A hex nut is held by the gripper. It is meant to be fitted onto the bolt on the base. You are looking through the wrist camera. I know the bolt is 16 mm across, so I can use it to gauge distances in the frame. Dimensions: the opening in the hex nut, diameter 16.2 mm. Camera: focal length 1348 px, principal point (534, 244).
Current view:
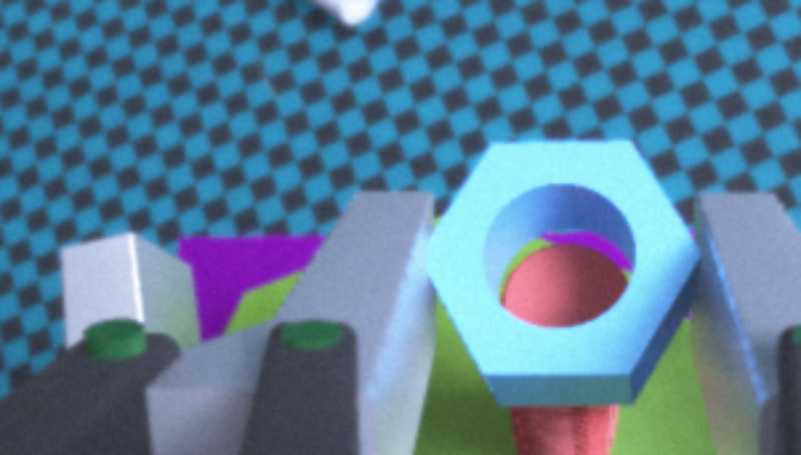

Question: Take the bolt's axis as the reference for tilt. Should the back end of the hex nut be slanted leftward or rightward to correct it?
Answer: It should be slanted rightward.
